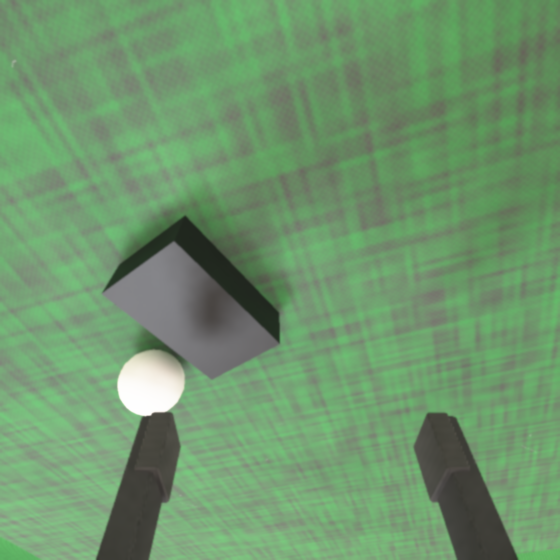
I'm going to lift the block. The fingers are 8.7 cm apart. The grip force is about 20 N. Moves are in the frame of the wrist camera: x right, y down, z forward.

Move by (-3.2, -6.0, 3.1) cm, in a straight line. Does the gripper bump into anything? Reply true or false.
true

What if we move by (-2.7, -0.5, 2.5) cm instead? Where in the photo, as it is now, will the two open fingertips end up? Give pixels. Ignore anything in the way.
(128, 395) and (333, 395)

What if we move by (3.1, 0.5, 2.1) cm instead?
(265, 420) and (474, 421)

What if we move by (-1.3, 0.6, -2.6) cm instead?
(107, 484) and (405, 483)

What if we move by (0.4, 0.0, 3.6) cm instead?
(206, 398) and (398, 399)
